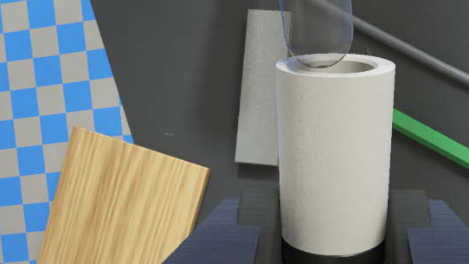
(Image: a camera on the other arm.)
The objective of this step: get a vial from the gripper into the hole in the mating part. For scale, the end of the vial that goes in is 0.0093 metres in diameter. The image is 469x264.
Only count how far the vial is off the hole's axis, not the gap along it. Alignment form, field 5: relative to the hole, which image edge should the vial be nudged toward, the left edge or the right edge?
Right edge

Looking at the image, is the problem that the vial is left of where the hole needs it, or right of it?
It's left of it.

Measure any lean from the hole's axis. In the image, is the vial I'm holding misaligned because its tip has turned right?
Yes

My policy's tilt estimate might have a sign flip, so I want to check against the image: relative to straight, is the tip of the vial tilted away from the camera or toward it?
The tip is tilted away from the camera.

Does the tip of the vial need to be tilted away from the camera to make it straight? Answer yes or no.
no

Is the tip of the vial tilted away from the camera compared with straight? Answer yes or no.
yes

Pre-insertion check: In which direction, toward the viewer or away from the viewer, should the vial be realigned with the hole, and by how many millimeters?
Away from the viewer, 3.1 mm

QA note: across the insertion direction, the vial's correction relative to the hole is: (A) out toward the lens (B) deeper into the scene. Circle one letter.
B

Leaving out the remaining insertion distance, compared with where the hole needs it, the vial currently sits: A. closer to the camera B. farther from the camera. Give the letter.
A
